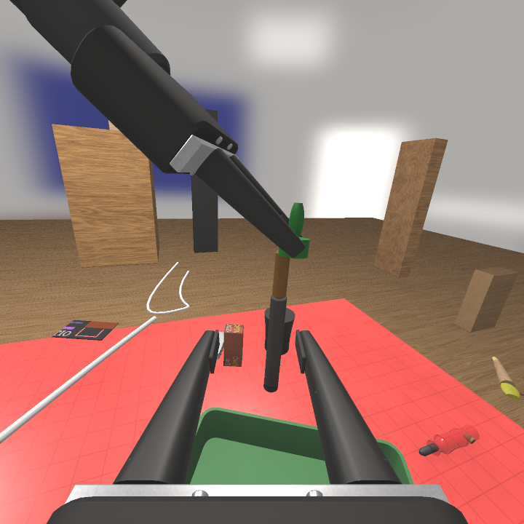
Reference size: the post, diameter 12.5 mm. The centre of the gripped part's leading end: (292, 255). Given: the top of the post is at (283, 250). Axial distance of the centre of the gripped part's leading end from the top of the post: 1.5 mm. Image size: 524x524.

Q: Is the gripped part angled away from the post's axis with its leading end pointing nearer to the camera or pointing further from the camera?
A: nearer
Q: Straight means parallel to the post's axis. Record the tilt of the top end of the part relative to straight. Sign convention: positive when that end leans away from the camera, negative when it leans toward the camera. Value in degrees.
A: 7°
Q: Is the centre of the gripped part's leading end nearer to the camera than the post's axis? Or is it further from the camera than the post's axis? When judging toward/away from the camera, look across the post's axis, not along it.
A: nearer
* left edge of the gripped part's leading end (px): (278, 254)
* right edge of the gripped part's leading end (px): (307, 257)
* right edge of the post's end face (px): (288, 250)
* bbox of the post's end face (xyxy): [278, 248, 288, 251]
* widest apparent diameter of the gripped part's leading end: 30 px
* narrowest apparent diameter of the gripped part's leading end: 5 px
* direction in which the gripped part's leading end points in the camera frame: [-0.07, 0.97, 0.22]
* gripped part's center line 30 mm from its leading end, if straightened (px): (297, 216)
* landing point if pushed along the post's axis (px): (292, 257)
